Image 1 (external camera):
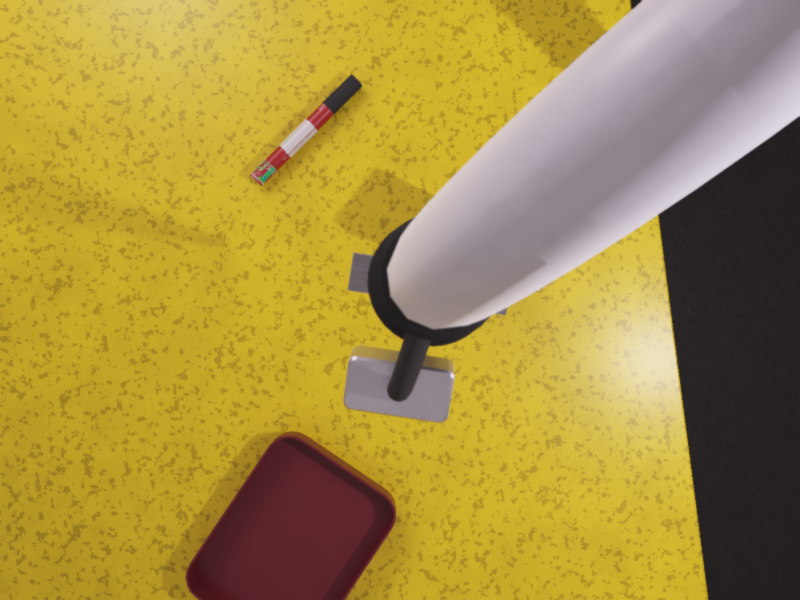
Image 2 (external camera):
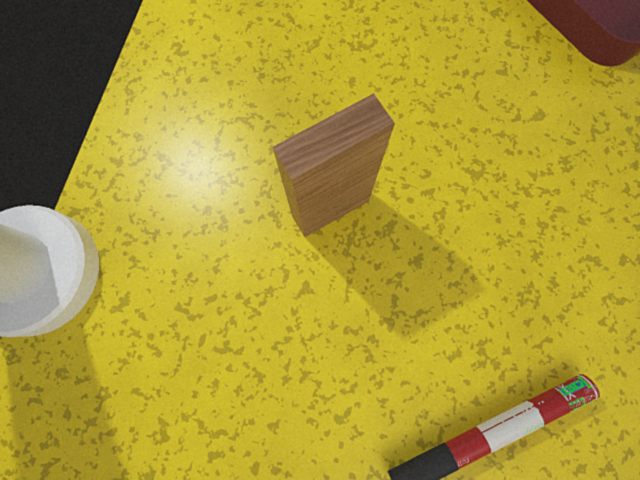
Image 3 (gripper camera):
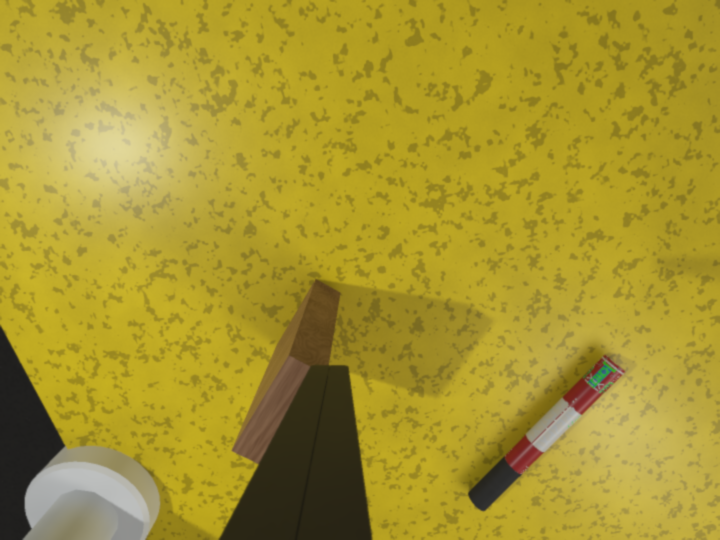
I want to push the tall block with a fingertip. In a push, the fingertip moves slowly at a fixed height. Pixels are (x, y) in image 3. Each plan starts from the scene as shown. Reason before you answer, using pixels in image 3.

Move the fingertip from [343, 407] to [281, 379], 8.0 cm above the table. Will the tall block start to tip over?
Center of mass: [295, 357]
The push is 8.0 cm up, and the edge of the base is 0.9 cm past the center of mass.
Tipping takes table friction over about 0.1, and most tables have more.
Answer: Yes.

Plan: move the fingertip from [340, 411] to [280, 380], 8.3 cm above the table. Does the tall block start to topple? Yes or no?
Center of mass: [295, 357]
The push is 8.3 cm up, and the edge of the base is 0.9 cm past the center of mass.
Tipping takes table friction over about 0.1, and most tables have more.
Answer: Yes
